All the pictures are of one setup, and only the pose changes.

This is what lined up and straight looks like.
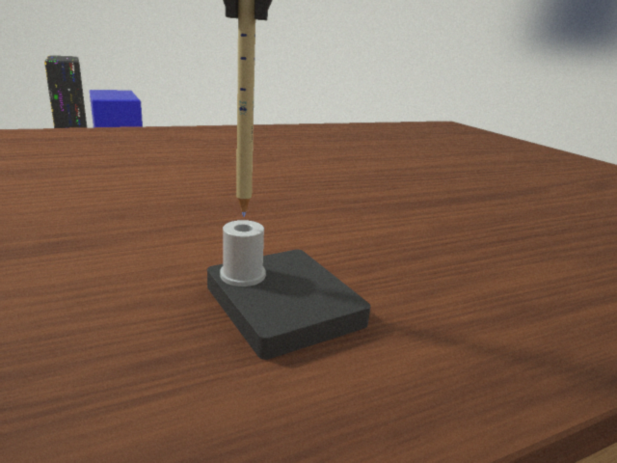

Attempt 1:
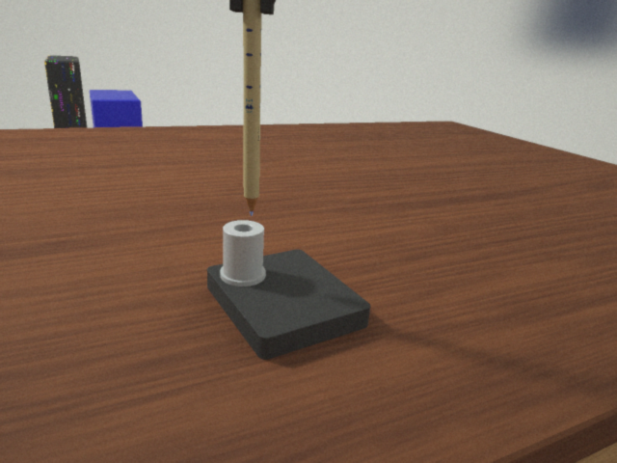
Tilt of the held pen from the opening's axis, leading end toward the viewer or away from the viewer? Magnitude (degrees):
Away, 3°

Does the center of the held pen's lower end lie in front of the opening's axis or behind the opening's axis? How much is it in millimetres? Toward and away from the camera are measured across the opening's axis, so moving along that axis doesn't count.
In front, 5.9 mm

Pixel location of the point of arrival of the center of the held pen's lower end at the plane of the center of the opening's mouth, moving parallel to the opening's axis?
(251, 231)

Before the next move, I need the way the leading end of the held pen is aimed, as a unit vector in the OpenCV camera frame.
[-0.05, 0.89, 0.45]
